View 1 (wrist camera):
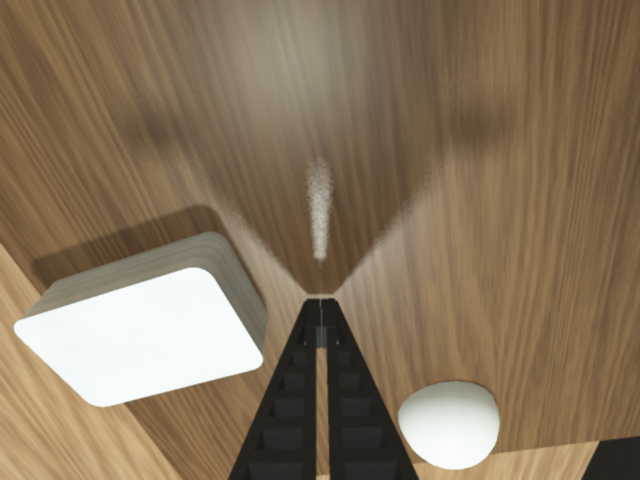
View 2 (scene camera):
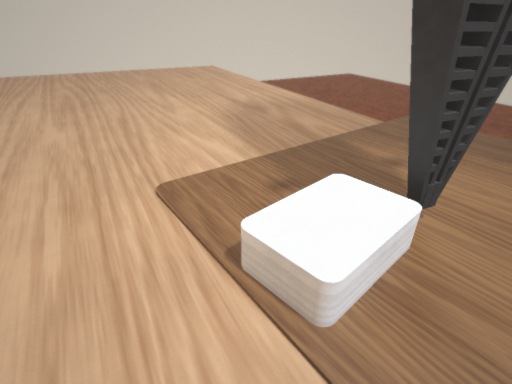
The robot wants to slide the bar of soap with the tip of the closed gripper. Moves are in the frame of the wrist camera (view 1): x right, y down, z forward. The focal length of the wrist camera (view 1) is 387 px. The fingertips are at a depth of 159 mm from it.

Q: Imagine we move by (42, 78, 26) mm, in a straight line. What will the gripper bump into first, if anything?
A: Nothing
